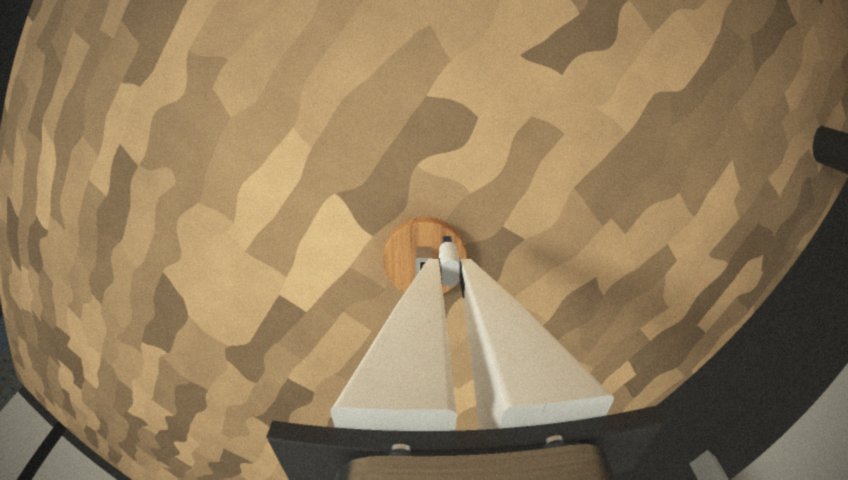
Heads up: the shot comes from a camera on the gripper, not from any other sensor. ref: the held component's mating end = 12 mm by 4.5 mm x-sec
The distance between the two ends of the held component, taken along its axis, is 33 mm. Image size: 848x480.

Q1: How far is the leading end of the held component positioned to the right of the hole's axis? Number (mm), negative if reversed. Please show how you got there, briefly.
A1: Leading end at [446, 246], hole at [424, 270]
Gap along the axis ≈ 30.0 mm
Pushed straight in, it lands at [443, 226]
Its miss has a component of 22.4 px to the right
Scale that way ≈ 1.59 px/mm
Offset = 22.4 / 1.59 = 14.1 mm
=> 14.1

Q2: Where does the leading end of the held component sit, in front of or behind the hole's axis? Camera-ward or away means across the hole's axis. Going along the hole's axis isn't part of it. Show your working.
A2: Leading end at [446, 246], hole at [424, 270]
Gap along the axis ≈ 30.0 mm
Pushed straight in, it lands at [443, 226]
Its miss has a component of 43.7 px toward the viewer
Scale that way ≈ 1.44 px/mm
Offset = 43.7 / 1.44 = 30.3 mm
=> in front

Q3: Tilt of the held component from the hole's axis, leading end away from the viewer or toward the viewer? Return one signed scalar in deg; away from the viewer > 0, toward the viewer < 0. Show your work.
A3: If it were straight, the held component would be seen about 25° from end-on
It's seen about 22° from end-on
Its tail end leans 25 - 22 = 3° toward the viewer, so its leading end points away from the viewer
=> 3

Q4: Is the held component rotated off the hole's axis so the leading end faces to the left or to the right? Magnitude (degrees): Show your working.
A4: Leading end at [446, 246]
30 mm back along its center line: [450, 270]
If it were straight, that would be at [450, 273]
The difference has a component of 0.1 px to the left
At about 2.17 px/mm, that's 0.1 / 2.17 = 0.0 mm
Its tail end leans asin(0.0 / 30) = 0° that way
=> 0 degrees
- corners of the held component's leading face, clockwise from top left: [442, 235], [451, 235], [450, 256], [442, 256]
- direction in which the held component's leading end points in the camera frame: [0.00, -0.35, 0.94]
